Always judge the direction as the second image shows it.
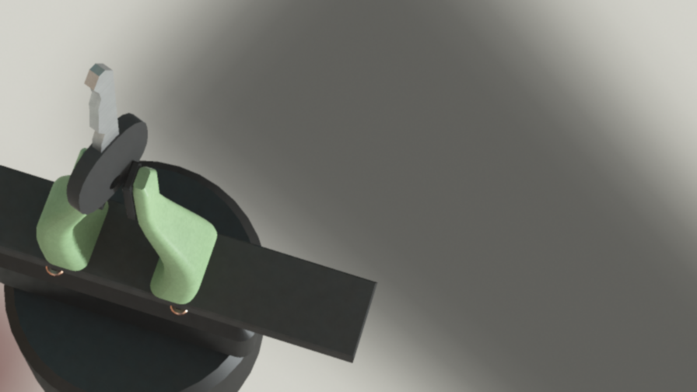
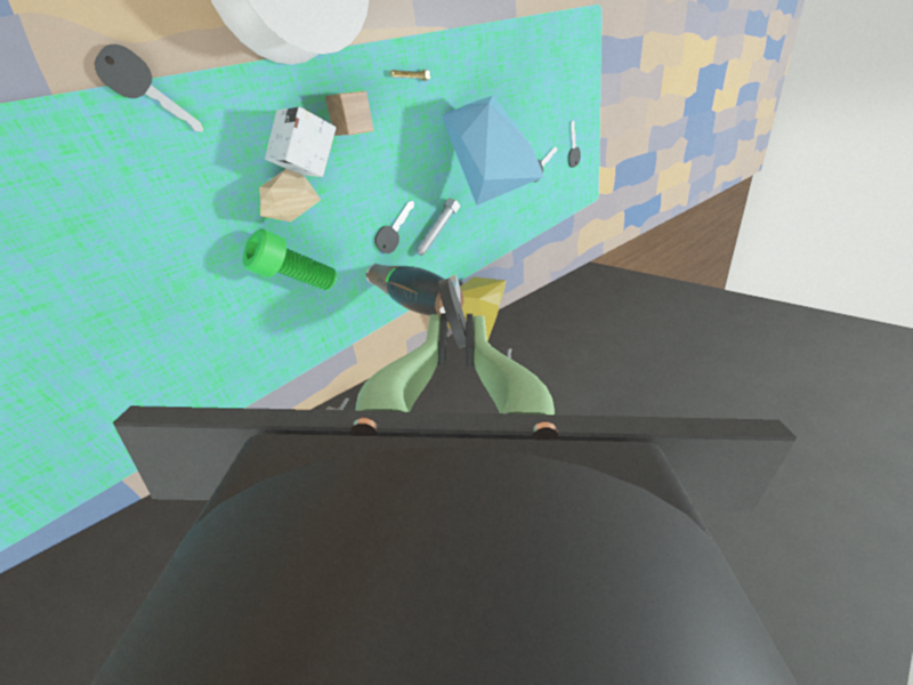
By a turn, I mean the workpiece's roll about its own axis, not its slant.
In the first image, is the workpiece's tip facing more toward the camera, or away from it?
toward
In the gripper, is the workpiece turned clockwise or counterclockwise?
counterclockwise
